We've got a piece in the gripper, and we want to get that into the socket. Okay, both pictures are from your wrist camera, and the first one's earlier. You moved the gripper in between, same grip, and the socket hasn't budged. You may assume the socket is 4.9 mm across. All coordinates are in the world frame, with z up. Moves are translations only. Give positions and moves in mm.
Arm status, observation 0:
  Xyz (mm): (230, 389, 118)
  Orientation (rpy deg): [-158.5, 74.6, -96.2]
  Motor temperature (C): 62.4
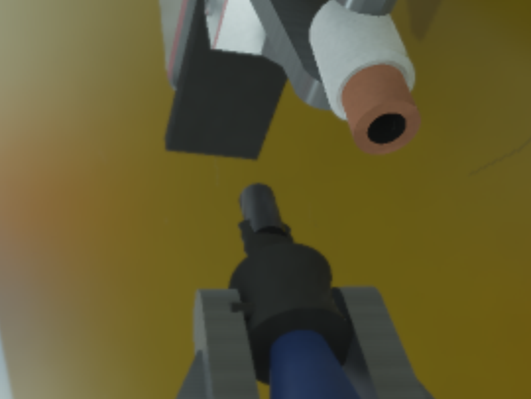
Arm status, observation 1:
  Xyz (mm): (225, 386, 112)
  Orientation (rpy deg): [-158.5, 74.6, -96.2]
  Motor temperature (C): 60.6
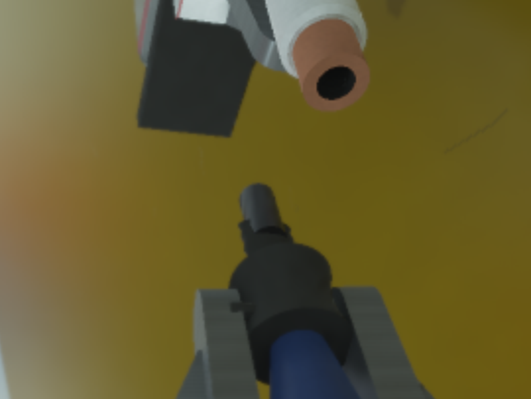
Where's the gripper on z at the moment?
112 mm
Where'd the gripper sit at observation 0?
(230, 389, 118)
